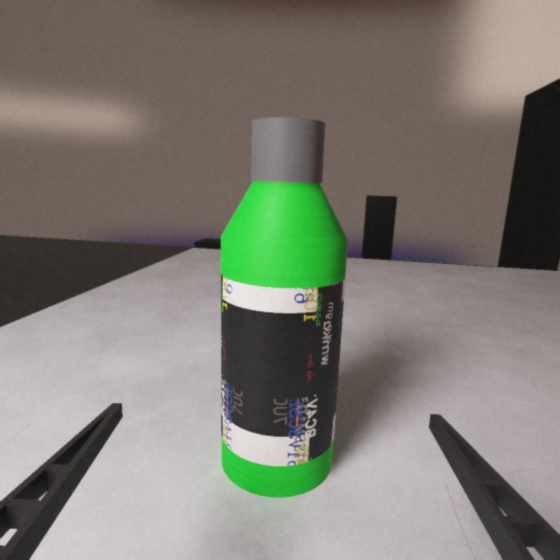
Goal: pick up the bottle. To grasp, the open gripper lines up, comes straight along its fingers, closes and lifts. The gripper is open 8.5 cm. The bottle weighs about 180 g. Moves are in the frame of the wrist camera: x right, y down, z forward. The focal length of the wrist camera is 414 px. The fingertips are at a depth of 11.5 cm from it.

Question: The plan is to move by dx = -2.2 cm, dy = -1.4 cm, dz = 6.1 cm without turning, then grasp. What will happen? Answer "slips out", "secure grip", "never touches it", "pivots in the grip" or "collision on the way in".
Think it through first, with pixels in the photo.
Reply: Open fingertips: (125, 330) and (326, 337)
Their height above the table: 6.1 cm
Way in: a finger hits the bottle at (330, 345).
Answer: collision on the way in

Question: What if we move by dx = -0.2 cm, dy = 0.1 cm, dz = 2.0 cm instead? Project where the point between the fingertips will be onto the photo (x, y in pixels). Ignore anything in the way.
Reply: (270, 398)

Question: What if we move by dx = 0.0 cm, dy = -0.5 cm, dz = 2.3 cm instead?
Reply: (276, 378)

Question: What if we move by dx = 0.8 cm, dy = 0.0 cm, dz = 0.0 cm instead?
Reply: (304, 415)

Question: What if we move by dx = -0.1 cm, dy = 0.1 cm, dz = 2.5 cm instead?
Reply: (274, 395)
